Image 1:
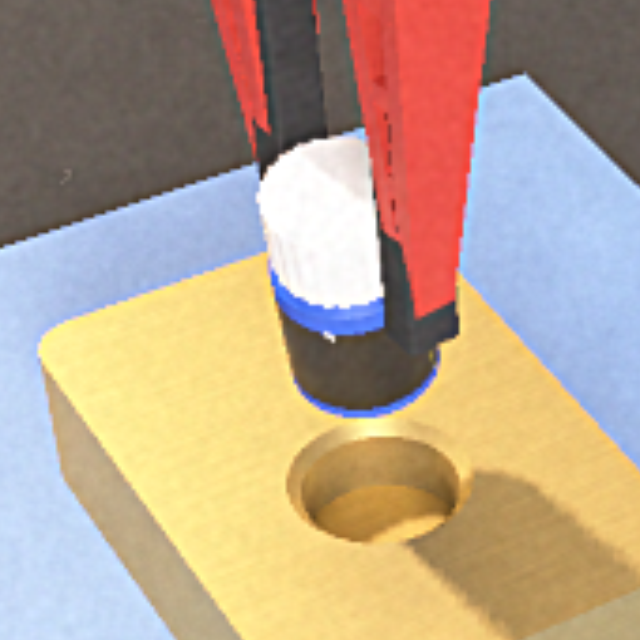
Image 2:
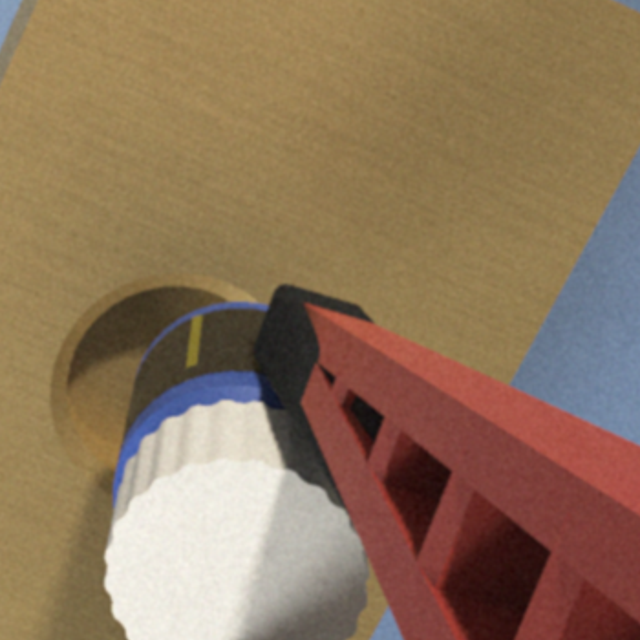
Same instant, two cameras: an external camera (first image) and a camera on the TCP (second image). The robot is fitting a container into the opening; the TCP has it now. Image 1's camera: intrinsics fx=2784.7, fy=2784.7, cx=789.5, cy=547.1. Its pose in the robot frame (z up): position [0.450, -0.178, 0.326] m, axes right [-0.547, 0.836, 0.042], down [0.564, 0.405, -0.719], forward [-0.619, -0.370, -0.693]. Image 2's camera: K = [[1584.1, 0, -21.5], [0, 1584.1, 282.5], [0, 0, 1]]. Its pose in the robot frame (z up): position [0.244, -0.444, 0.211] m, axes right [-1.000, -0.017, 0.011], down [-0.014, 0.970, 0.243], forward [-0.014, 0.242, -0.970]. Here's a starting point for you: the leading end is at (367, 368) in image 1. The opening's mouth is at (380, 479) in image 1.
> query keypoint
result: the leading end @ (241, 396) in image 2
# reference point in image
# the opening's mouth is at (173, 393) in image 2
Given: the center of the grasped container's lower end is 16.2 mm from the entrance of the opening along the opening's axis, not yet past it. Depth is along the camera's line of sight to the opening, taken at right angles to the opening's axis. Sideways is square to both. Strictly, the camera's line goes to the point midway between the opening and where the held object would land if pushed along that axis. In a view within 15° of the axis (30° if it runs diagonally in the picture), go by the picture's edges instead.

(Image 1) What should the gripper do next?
Tilt the container's tail end 4° right and 11° farther from the camera, pivoting on its leading end. Shift the container 6.7 mm closer to the camera. Then push it straight in.
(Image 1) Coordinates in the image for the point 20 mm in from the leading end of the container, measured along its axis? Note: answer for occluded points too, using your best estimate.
(350, 280)
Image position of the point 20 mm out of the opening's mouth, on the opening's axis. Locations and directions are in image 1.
(371, 378)
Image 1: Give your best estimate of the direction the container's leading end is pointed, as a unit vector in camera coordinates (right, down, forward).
[-0.01, 0.57, 0.82]
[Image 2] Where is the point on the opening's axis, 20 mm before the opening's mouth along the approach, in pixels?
(199, 454)
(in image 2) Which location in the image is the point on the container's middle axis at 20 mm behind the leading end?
(238, 480)
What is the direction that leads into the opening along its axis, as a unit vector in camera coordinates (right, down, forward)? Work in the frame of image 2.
[-0.01, -0.24, 0.97]
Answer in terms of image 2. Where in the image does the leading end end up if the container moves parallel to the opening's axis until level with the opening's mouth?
(216, 351)
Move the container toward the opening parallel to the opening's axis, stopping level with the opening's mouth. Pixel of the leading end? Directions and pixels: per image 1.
(374, 449)
